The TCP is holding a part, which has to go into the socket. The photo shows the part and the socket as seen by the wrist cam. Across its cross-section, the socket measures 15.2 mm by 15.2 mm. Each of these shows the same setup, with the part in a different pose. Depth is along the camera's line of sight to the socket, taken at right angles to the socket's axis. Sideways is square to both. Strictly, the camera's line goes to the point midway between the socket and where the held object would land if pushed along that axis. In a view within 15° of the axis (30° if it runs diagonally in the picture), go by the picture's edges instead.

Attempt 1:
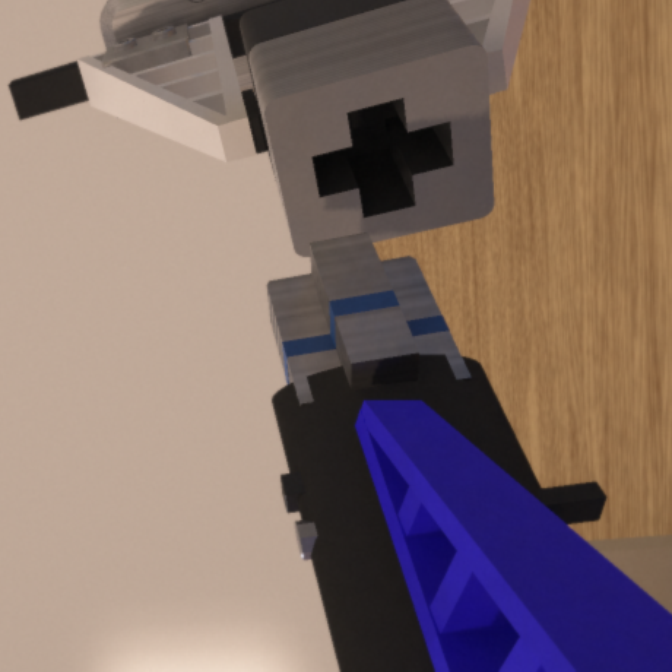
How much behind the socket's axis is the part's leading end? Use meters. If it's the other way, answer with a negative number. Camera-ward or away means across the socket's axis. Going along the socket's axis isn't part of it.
+0.0007
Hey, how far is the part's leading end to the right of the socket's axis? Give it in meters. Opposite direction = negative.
-0.0089
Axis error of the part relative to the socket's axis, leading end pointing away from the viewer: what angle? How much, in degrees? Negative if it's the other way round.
-5
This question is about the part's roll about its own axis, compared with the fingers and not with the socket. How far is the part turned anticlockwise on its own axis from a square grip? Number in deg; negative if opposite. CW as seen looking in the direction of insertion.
+15

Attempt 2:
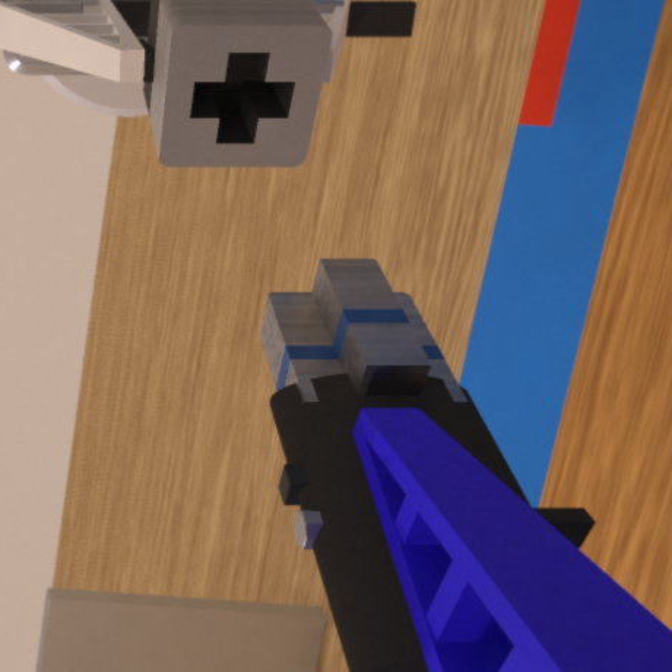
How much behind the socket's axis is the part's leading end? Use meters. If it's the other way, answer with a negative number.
0.0000
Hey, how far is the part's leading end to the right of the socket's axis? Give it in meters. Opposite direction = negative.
0.0000
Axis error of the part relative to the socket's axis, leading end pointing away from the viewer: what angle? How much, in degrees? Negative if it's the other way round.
0
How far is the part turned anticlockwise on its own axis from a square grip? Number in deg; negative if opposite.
0

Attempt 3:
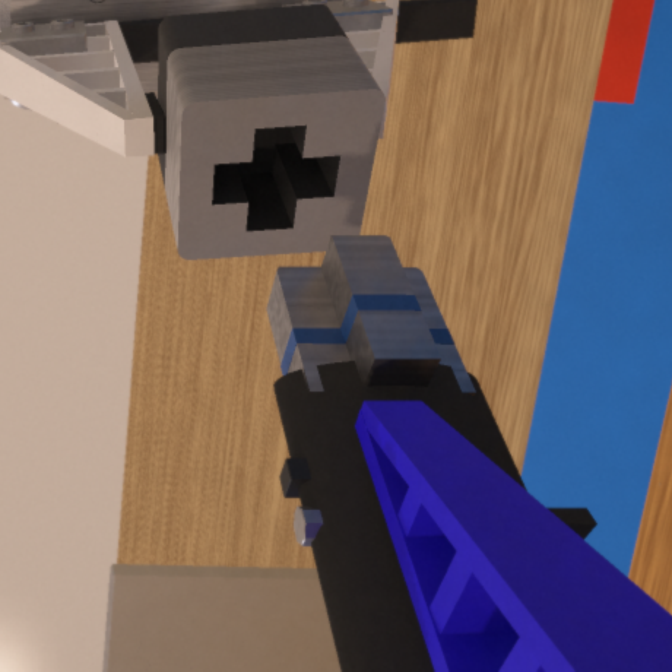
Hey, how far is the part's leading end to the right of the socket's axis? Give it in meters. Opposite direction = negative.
+0.0024
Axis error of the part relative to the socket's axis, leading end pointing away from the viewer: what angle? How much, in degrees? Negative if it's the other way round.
-4
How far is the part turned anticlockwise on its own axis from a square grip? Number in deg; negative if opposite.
0

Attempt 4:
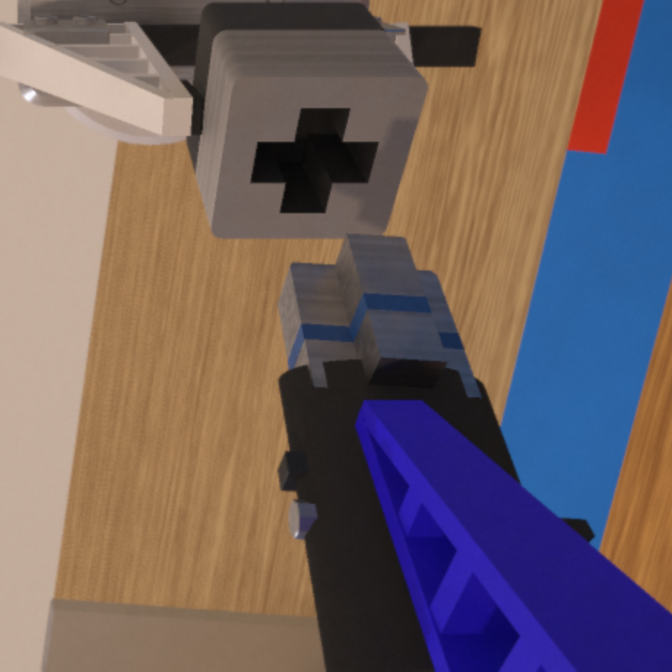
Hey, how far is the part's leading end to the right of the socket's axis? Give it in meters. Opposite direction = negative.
-0.0018
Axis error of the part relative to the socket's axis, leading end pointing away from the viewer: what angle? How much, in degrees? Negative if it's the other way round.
-4
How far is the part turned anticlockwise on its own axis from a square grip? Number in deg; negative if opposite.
-2
